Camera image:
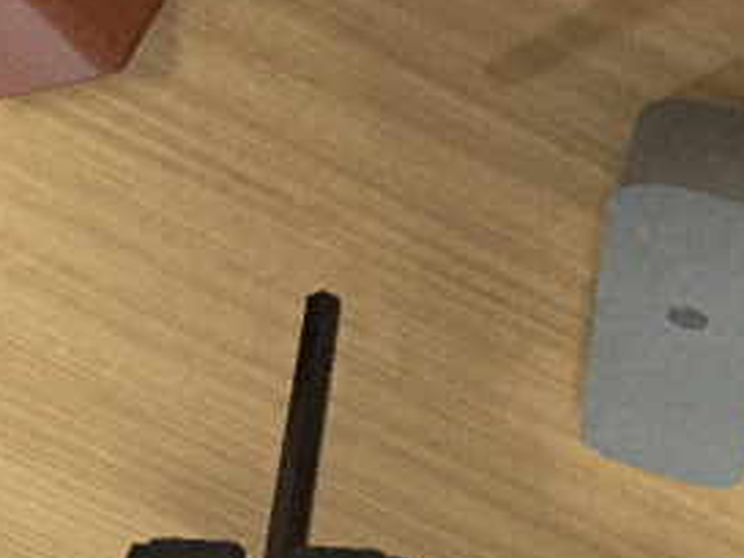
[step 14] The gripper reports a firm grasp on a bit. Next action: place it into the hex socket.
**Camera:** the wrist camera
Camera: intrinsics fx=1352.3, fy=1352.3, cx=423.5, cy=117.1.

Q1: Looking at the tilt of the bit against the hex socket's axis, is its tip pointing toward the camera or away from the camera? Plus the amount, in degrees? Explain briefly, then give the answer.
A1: If it were straight, the bit would be seen about 65° from end-on
It's seen about 51° from end-on
Its back end leans 65 - 51 = 14° toward the camera, so its tip points away from the camera
So: Away, 14°
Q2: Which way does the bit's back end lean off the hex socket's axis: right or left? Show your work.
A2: Tip at (324,300)
30 mm back along its center line: (291,514)
If it were straight, that would be at (229,524)
The difference has a component of 61.2 px right
At about 8.91 px/mm, that's 61.2 / 8.91 = 6.9 mm
Its back end leans asin(6.9 / 30) = 13° that way, so its tip points left
So: Right
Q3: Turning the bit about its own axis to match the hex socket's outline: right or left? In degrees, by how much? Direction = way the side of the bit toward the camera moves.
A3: Can't tell exactly from this view: somewhere between 29° left and 4° right. I'd look again from closer, or from another side.
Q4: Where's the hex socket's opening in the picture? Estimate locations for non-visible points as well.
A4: (687,318)
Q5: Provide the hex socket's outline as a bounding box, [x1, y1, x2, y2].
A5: [666, 307, 708, 329]
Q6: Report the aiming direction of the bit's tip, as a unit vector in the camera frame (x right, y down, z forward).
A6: [0.07, -0.68, 0.73]
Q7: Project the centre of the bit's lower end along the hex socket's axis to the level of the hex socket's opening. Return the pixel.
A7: (358,221)
